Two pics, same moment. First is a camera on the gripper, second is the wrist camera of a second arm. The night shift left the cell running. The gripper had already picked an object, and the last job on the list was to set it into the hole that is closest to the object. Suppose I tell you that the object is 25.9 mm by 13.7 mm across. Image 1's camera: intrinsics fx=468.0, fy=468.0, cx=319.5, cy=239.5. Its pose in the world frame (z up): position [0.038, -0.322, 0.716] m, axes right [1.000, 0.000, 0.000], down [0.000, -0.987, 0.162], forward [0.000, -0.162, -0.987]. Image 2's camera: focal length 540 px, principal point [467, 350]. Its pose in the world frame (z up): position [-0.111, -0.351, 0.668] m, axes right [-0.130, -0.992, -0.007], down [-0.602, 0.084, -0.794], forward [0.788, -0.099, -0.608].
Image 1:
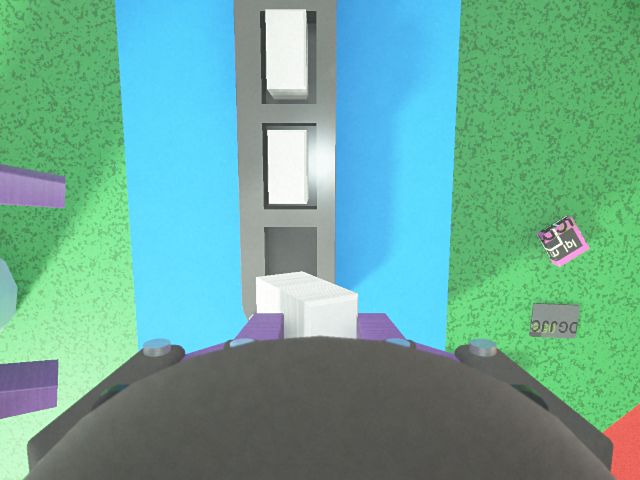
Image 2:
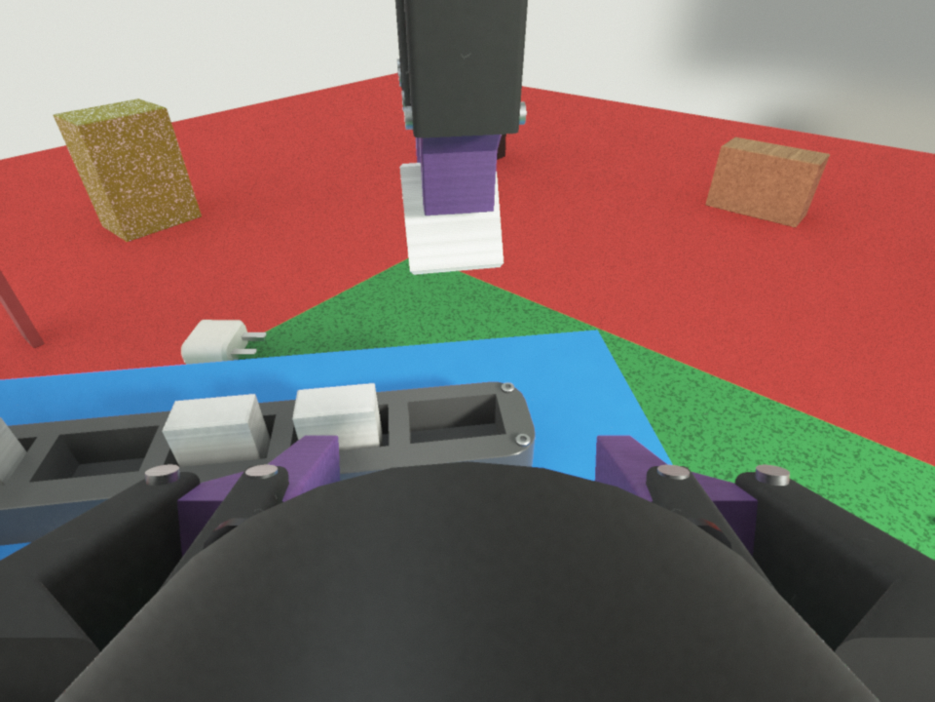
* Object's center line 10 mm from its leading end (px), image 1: [295, 329]
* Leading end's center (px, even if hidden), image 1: [279, 319]

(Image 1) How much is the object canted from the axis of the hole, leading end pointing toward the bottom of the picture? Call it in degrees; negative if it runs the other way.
0.9
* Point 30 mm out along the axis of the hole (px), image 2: [453, 350]
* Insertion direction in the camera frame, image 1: [0.00, -0.16, 0.99]

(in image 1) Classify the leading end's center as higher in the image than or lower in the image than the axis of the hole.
Lower

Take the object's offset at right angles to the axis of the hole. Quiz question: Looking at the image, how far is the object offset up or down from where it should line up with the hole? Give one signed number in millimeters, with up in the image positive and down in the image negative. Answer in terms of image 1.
-1 mm
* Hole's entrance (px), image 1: [290, 267]
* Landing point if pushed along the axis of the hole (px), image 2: [458, 416]
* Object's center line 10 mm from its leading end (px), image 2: [452, 235]
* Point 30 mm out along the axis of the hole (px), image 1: [285, 287]
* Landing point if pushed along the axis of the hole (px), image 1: [291, 271]

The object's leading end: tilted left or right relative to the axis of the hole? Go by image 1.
Left

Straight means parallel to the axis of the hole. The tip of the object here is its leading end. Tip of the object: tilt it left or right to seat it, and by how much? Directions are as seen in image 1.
Right by 29.3°
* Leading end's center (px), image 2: [455, 270]
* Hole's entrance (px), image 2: [455, 417]
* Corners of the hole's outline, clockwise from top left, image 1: [264, 227], [316, 227], [316, 307], [265, 307]
